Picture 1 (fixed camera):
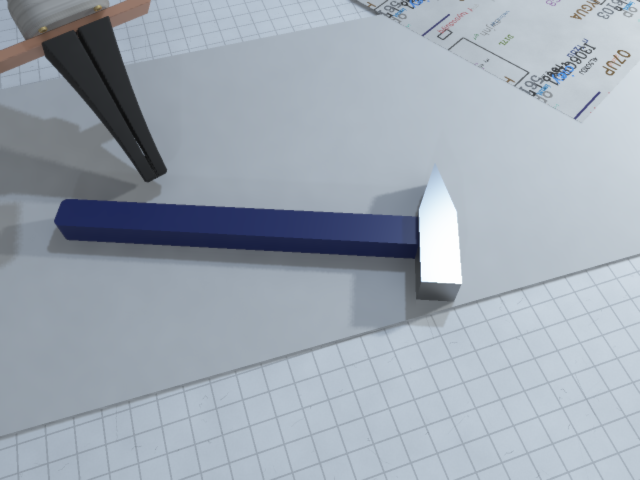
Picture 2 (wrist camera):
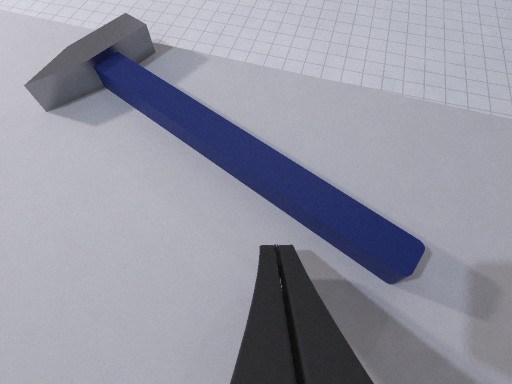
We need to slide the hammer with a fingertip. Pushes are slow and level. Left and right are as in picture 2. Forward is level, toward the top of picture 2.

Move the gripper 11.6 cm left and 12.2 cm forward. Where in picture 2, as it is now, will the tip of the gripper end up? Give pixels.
(96, 75)

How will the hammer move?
It slides along with almost no turn.

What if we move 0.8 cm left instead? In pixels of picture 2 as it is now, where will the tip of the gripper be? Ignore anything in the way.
(258, 251)

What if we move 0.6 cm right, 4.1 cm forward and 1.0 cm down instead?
(283, 185)

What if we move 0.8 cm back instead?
(276, 267)
